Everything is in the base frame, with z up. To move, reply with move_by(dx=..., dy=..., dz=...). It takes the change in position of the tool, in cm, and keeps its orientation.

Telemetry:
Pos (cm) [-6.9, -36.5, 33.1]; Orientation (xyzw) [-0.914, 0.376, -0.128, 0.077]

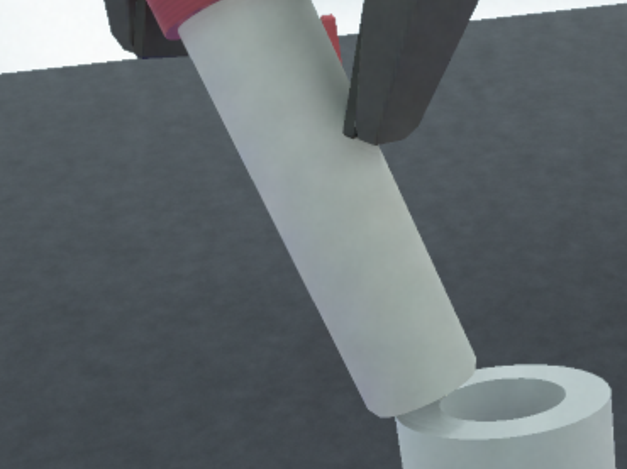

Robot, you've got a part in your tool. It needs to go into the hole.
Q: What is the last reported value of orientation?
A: [-0.914, 0.376, -0.128, 0.077]
